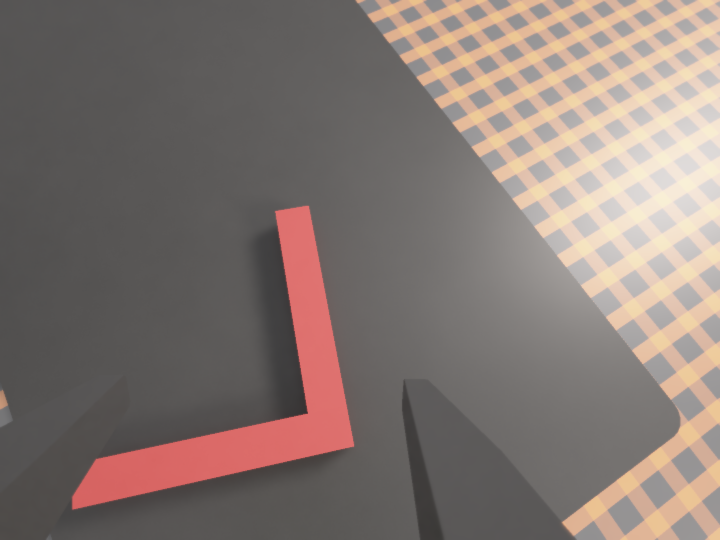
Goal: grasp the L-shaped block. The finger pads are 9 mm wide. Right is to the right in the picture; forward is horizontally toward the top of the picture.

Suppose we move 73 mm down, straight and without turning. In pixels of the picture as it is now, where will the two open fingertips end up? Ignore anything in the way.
[211, 405] and [380, 407]

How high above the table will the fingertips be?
24 mm

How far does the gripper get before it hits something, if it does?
All the way

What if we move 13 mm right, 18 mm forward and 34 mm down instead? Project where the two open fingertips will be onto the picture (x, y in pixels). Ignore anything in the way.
[225, 341] and [428, 344]

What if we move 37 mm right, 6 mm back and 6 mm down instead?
[279, 414] and [539, 417]

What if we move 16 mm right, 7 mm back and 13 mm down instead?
[207, 419] and [456, 422]

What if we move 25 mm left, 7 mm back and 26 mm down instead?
[78, 421] and [309, 423]
